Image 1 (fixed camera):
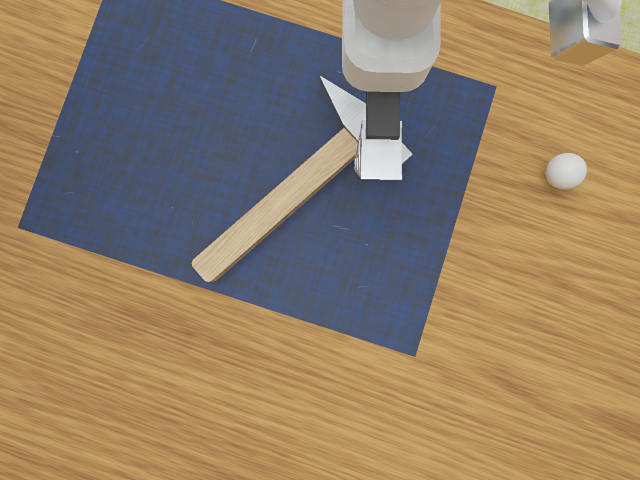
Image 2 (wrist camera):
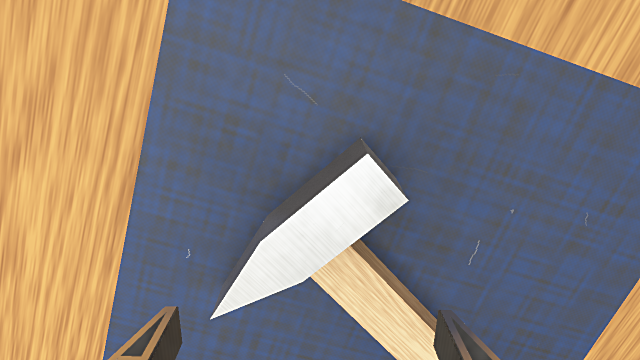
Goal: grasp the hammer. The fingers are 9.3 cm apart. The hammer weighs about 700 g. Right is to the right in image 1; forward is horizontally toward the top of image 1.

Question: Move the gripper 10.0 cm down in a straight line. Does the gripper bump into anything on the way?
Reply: Yes
